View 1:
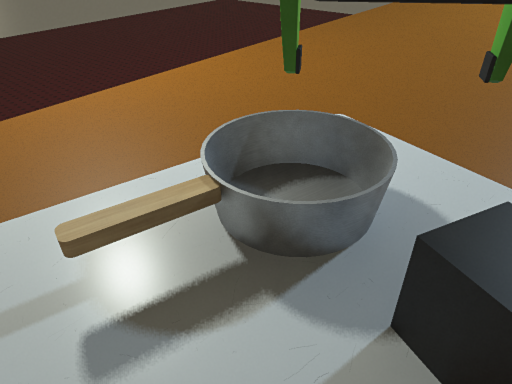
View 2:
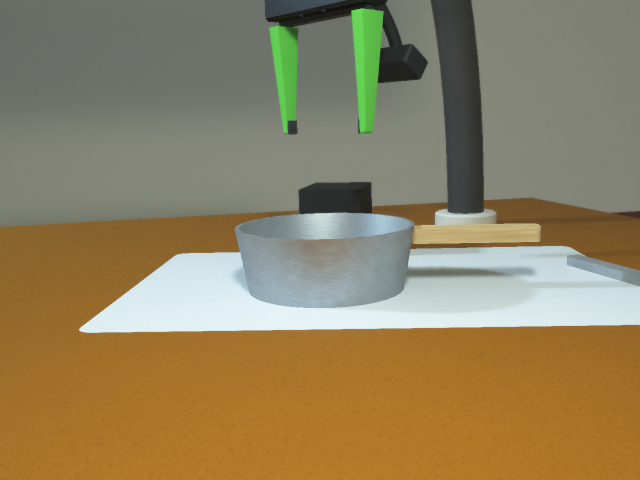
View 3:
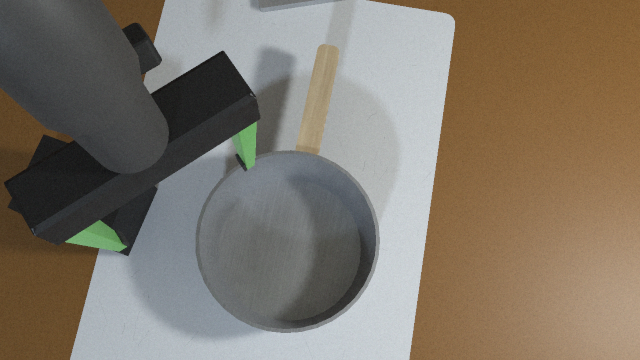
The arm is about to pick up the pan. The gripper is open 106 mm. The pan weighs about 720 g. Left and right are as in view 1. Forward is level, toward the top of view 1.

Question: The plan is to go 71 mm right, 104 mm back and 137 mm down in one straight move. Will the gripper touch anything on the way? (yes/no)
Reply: yes
